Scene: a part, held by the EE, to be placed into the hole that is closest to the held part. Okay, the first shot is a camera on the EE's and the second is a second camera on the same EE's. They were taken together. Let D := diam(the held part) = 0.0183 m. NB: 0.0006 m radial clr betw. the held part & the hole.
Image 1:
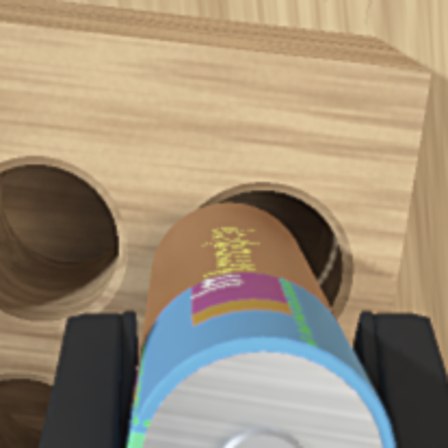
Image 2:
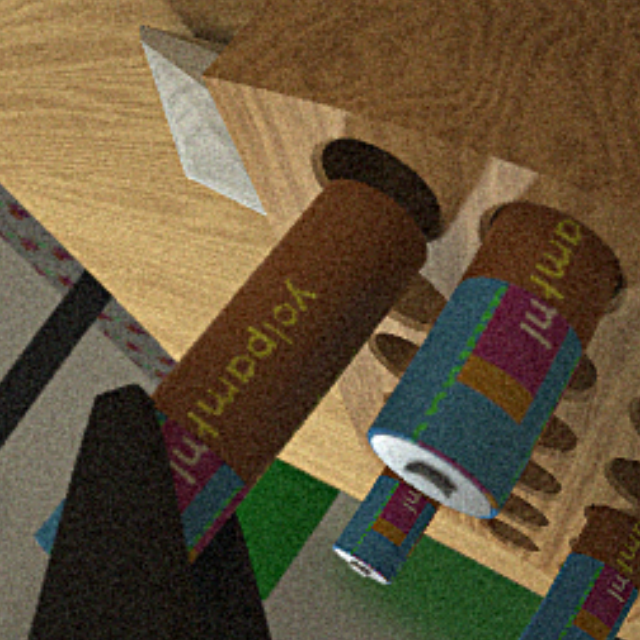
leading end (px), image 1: [227, 279]
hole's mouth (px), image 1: [262, 272]
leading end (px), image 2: [376, 223]
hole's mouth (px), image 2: [376, 193]
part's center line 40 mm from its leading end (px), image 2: [207, 434]
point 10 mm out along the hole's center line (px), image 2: [341, 243]
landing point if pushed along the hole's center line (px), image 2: [384, 211]
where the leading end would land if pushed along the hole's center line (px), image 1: [227, 273]
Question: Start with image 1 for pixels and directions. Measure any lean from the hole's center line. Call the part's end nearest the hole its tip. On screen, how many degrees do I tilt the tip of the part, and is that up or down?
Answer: 3°, up
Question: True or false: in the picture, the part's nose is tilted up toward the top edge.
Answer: False
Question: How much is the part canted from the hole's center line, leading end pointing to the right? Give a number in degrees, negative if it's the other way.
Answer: -2
